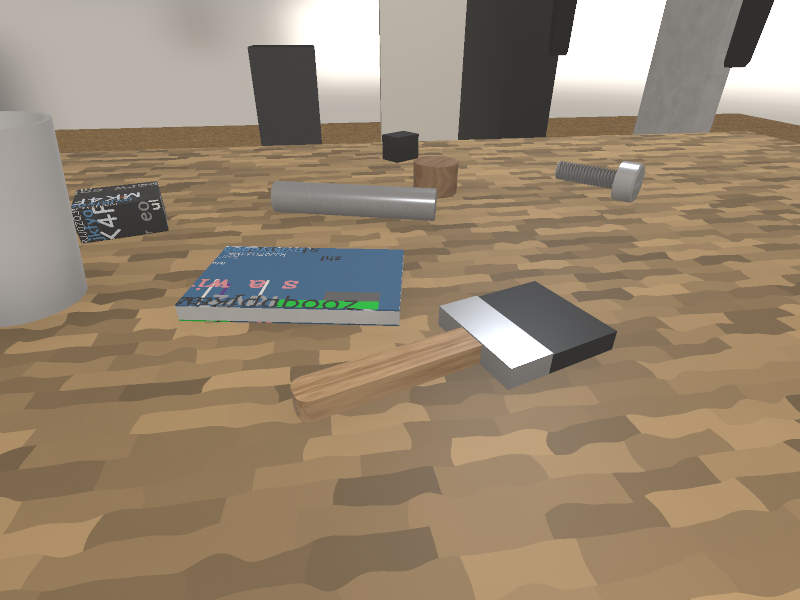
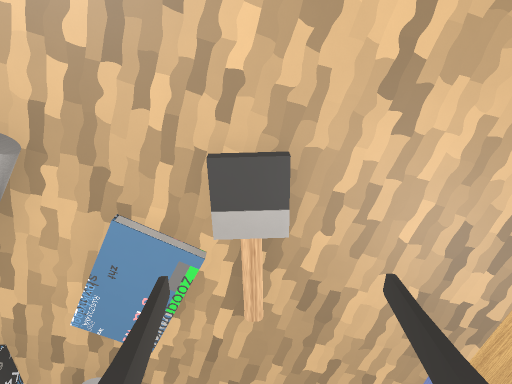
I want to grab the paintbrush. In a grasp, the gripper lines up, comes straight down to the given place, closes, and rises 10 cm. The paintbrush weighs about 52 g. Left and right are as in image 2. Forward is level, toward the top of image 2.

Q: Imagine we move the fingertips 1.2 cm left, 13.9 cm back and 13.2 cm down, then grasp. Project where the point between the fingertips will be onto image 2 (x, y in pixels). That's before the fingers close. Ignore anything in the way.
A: (249, 305)

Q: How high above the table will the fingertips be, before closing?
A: 0.6 cm

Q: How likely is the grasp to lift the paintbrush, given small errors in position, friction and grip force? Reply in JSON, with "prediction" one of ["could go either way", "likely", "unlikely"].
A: {"prediction": "likely"}
